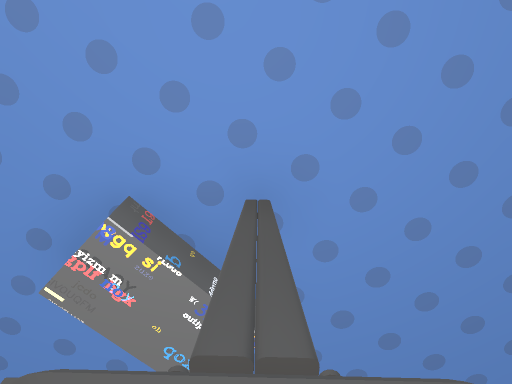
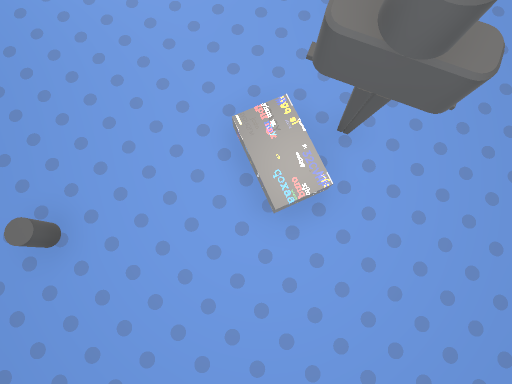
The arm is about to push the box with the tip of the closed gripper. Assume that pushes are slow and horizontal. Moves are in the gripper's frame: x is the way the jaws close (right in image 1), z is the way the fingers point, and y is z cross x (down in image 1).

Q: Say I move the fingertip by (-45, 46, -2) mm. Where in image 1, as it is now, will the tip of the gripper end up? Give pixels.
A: (182, 276)

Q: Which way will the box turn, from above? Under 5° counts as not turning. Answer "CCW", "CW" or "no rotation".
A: no rotation

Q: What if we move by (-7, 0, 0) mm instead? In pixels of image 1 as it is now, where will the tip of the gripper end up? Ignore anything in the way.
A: (245, 209)

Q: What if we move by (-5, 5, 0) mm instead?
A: (249, 218)

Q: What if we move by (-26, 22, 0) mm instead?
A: (213, 242)
